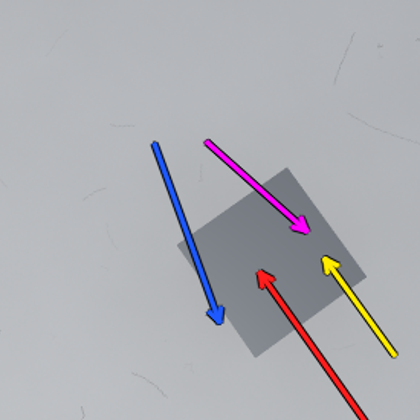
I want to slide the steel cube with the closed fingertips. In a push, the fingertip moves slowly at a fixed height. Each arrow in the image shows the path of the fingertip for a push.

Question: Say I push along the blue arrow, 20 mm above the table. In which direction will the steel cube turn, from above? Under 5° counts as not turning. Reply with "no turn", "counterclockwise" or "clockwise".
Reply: counterclockwise
